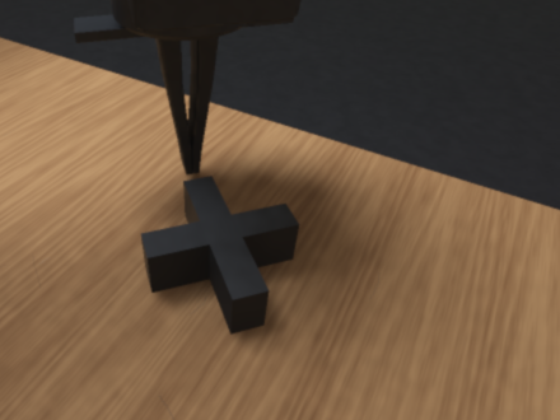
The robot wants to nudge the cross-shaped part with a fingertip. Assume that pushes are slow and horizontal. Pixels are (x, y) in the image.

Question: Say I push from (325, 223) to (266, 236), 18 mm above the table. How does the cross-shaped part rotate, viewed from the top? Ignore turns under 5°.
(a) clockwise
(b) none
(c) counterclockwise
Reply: b
